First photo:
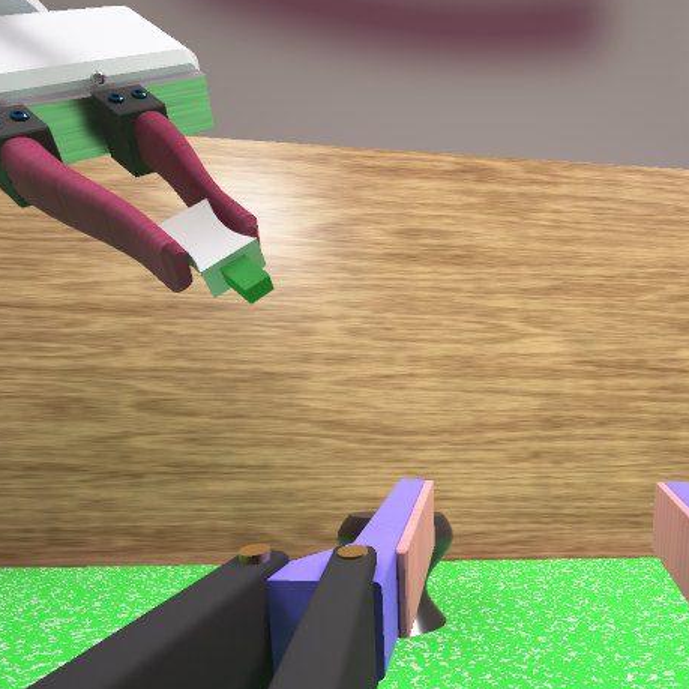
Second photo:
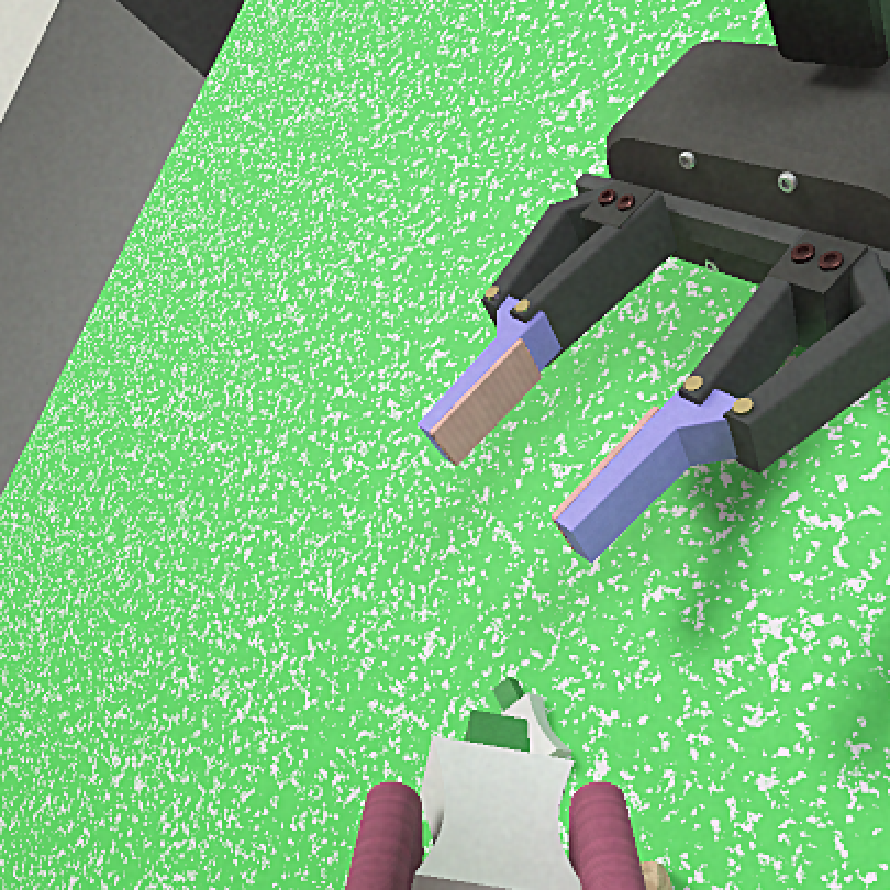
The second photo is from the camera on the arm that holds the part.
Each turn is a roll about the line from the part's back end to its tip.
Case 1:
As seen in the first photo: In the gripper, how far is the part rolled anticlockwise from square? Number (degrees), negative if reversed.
+12
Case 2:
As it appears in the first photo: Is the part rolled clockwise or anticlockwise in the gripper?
anticlockwise
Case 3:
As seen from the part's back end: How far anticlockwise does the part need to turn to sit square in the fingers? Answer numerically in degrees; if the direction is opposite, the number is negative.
+12
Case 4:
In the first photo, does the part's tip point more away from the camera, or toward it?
toward
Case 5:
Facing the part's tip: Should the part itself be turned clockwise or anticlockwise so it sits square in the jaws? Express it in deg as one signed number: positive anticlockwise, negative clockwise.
-12
